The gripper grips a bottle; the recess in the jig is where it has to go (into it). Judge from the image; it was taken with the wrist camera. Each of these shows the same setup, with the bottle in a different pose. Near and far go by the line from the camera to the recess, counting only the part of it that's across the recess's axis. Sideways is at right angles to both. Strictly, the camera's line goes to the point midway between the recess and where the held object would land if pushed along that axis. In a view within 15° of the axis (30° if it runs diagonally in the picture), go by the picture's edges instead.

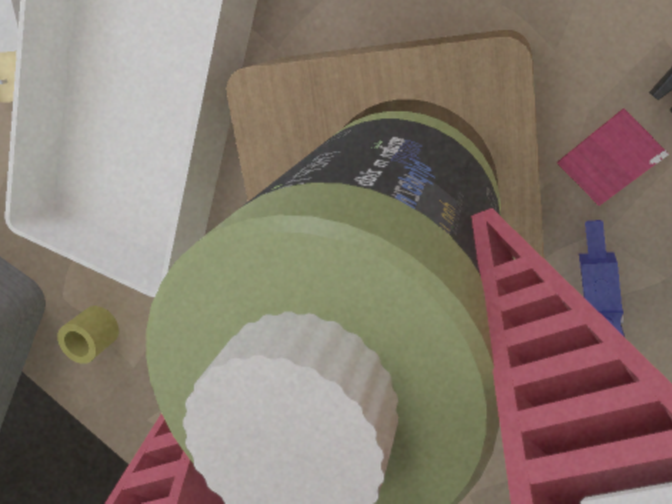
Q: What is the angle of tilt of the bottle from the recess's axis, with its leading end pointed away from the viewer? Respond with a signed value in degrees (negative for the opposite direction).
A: 2
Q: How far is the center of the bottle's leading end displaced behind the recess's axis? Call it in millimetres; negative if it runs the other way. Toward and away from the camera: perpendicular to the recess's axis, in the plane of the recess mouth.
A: -2.3
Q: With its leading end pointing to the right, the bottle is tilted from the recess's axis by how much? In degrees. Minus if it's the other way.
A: -1
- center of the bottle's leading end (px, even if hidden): [401, 205]
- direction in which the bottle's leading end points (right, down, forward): [0.24, -0.26, 0.93]
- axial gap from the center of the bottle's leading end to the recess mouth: 24.0 mm

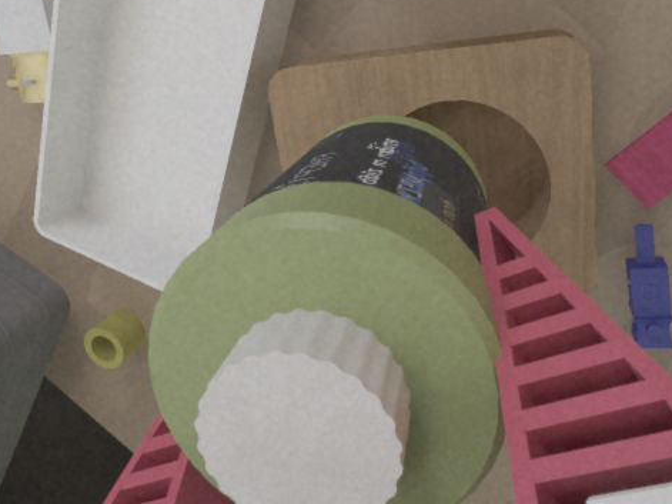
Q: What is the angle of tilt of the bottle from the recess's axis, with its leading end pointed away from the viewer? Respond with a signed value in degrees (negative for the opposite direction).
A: 4
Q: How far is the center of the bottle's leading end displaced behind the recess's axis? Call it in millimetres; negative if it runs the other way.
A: 7.8
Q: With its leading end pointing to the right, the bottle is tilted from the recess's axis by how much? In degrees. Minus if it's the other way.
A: -4
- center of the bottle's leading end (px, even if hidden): [388, 209]
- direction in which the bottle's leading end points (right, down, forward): [0.18, -0.25, 0.95]
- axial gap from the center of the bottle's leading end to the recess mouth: 24.1 mm

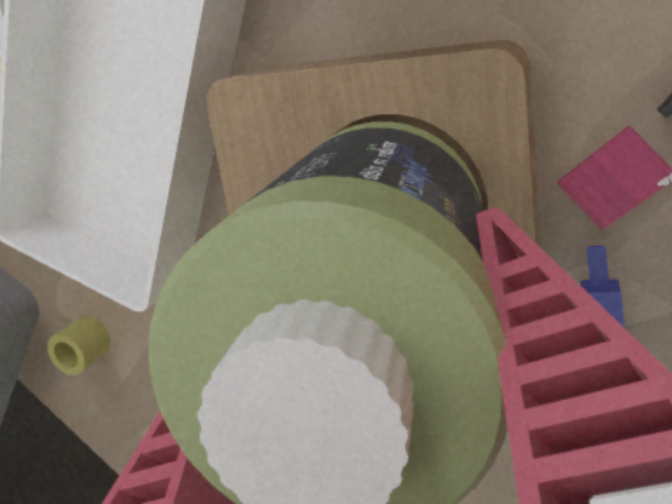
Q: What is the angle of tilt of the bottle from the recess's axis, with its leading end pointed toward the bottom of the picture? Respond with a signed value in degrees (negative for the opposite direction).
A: 5
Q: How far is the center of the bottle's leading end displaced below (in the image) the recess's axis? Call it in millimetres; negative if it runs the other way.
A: 0.2
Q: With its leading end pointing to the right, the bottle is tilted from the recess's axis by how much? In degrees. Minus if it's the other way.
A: -9
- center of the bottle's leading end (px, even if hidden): [384, 215]
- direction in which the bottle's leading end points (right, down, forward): [0.16, -0.21, 0.96]
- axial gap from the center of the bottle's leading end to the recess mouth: 9.6 mm

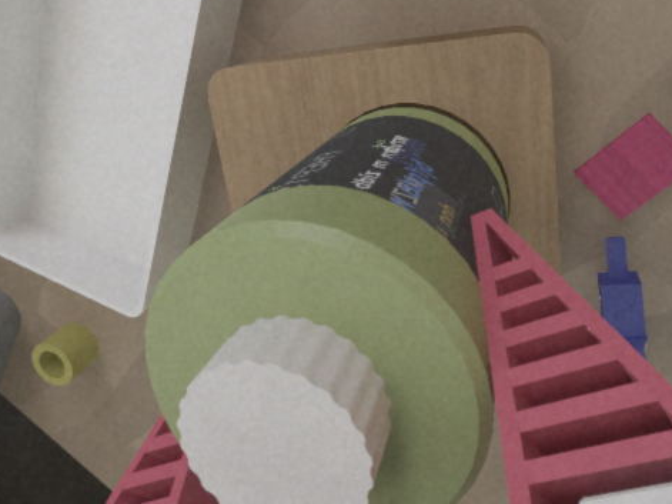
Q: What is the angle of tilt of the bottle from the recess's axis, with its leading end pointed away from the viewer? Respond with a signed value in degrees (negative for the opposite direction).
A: 0
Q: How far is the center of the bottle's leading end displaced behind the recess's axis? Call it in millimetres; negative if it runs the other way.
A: 0.0
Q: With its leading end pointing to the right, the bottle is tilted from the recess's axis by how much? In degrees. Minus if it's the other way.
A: 0
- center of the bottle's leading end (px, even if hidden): [407, 202]
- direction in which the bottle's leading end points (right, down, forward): [0.27, -0.28, 0.92]
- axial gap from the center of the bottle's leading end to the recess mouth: 2.9 mm

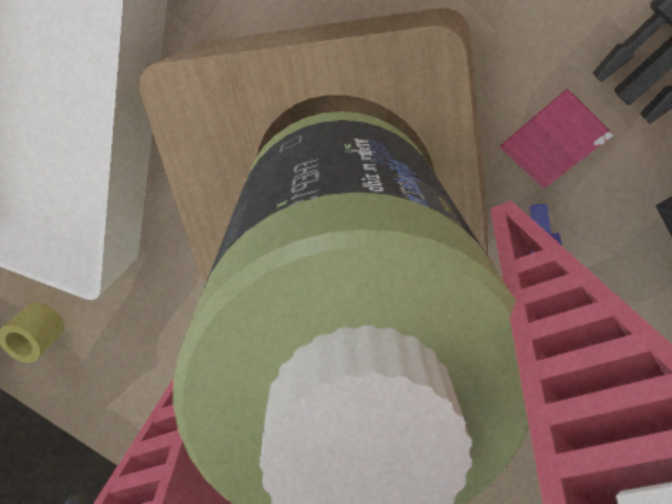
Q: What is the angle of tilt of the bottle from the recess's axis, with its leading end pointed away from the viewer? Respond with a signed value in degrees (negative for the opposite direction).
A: 14
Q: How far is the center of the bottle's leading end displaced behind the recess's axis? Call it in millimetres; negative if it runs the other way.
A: 1.6
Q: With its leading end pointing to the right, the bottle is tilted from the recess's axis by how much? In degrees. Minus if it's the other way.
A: -11
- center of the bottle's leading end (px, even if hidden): [340, 204]
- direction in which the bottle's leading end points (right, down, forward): [-0.07, -0.29, 0.96]
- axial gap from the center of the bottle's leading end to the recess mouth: 10.2 mm

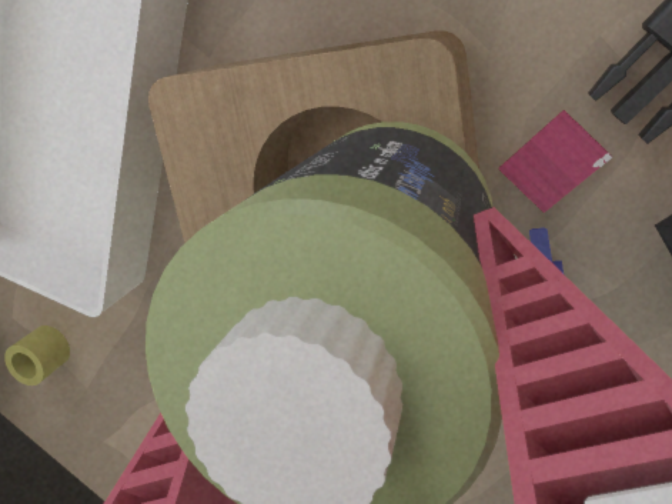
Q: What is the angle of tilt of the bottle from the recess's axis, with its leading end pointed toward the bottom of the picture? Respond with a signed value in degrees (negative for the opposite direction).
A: 5
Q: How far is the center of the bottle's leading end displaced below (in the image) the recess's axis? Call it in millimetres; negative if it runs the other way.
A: 2.0
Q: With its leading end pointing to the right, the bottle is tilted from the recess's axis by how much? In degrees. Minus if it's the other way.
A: -3
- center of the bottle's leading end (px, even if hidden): [395, 216]
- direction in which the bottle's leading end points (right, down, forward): [0.22, -0.20, 0.96]
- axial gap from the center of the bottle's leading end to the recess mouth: 7.0 mm

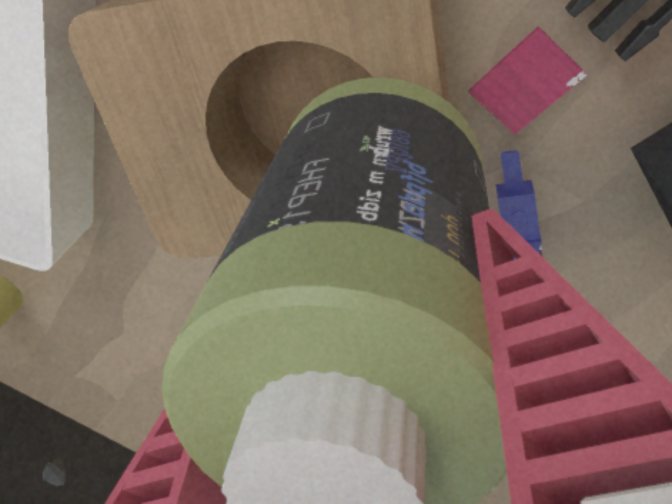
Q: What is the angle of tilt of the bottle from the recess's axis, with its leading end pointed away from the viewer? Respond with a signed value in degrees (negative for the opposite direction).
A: 1
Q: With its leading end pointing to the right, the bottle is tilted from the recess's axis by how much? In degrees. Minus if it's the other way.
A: -1
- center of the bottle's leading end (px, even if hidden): [381, 169]
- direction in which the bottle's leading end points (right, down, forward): [0.12, -0.47, 0.87]
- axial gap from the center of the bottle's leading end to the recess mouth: 1.1 mm

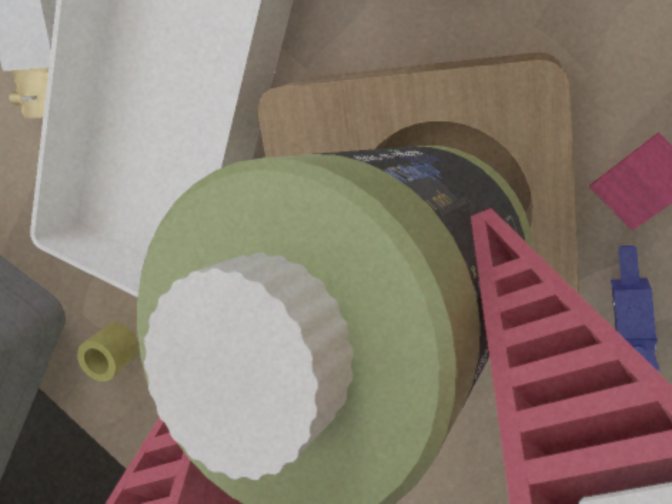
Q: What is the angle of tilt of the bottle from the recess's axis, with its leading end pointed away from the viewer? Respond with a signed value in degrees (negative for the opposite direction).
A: 8
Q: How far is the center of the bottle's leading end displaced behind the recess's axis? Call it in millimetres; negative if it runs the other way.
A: 2.5
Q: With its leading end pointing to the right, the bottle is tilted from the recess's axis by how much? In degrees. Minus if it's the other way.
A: 11
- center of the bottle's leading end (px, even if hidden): [431, 243]
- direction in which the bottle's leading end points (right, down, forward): [0.41, -0.05, 0.91]
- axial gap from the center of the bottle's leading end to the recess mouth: 25.5 mm
